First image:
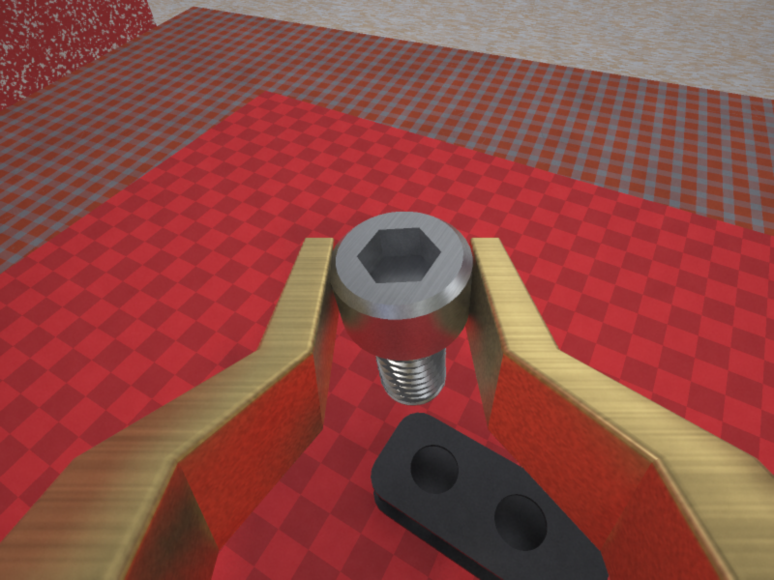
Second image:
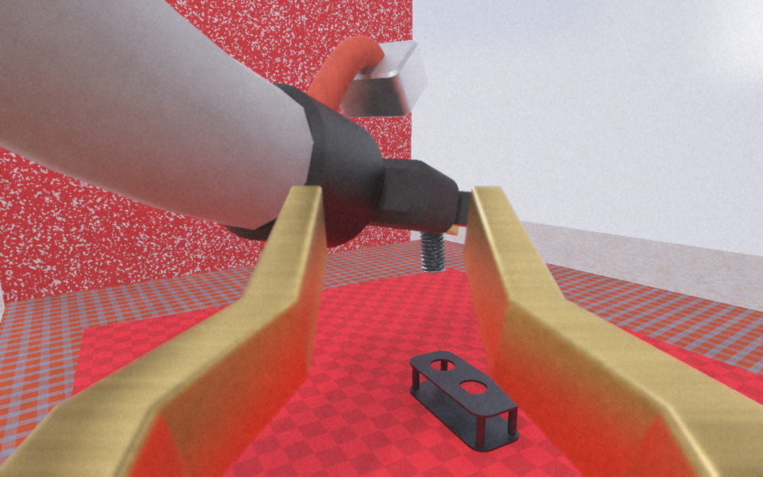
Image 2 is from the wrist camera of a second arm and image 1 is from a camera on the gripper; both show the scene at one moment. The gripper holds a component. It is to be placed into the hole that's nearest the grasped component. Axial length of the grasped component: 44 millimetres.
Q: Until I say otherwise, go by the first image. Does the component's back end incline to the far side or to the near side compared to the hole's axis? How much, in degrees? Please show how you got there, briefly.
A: Tip at (413, 377)
30 mm back along its center line: (404, 302)
If it were straight, that would be at (416, 302)
The difference has a component of 1.7 px to the near side
At about 4.13 px/mm, that's 1.7 / 4.13 = 0.4 mm
Its back end leans asin(0.4 / 30) = 1° that way, so its tip points to the far side
Answer: Near side, 1°

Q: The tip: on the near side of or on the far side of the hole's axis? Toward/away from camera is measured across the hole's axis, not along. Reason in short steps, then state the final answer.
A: The first image: tip at (413, 377), hole at (434, 468)
The second image: tip at (433, 270), hole at (442, 364)
Let g be the gap along the axis, d the offset away from the first image's camera, and s the offset to the right in the first image
s ≈ -8.8 mm
In the first image it looks 19.3 mm out along the axis: 0.31 g + 0.95 d + 0.08 s = 19.3
In the second image it looks 58.2 mm out along the axis: 0.89 g + 0.38 d - 0.23 s = 58.2
Solving: g = 62.9 mm, d = 0.5 mm
Answer: Far side

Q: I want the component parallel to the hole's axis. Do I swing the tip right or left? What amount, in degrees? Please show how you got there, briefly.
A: Tip at (413, 377)
30 mm back along its center line: (404, 302)
If it were straight, that would be at (416, 302)
The difference has a component of 11.7 px left
At about 5.19 px/mm, that's 11.7 / 5.19 = 2.3 mm
Its back end leans asin(2.3 / 30) = 4° that way, so its tip points right
Answer: Left, 4°
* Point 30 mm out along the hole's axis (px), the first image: (440, 435)
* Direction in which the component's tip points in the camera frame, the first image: [0.10, 0.63, 0.77]
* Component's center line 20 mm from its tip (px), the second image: (432, 240)
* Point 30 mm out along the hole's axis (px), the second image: (443, 321)
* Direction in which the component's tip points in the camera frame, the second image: [0.07, 0.99, 0.16]
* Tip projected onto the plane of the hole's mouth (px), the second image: (432, 360)
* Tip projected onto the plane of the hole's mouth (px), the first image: (409, 462)
